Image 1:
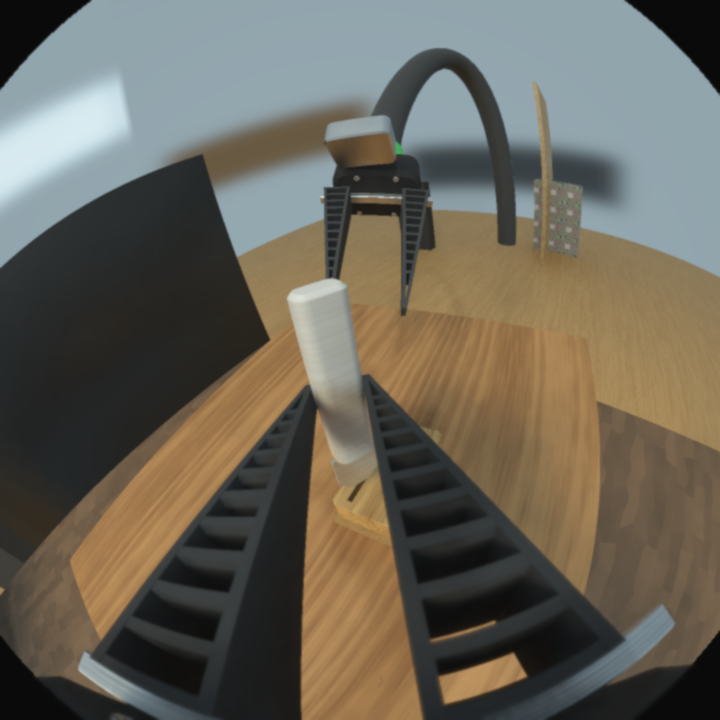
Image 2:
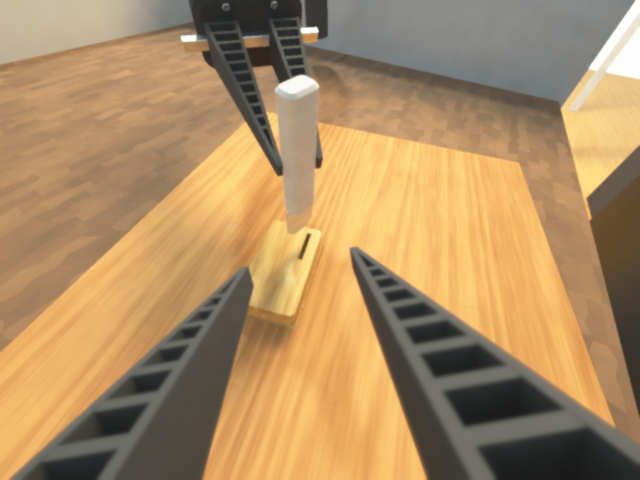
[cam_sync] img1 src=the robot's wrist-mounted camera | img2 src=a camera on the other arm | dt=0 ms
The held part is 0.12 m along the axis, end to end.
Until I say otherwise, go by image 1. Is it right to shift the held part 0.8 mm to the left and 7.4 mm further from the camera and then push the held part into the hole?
No. Roll the held part 29 deg anticlockwise, as seen from its rear end. Then make that move, and push it straight in.
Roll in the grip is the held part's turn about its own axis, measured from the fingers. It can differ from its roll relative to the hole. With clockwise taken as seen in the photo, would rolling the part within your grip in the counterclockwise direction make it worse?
Yes
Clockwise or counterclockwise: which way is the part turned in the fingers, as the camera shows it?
counterclockwise
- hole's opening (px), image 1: [359, 484]
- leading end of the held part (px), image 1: [360, 481]
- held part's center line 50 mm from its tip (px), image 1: [346, 425]
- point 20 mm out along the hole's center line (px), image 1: [355, 467]
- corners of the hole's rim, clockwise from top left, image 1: [367, 467], [371, 469], [351, 501], [346, 499]
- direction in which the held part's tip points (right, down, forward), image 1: [0.14, 0.84, 0.53]
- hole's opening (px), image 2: [304, 245]
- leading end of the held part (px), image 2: [300, 229]
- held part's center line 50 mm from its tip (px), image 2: [299, 186]
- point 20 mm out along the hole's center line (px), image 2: [304, 231]
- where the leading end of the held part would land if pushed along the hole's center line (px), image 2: [300, 239]
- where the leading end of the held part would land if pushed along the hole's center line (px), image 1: [363, 492]
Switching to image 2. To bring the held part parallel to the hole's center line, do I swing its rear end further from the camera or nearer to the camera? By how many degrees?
further, 2 deg
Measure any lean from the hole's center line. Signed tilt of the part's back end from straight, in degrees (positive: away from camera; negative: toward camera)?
-2°
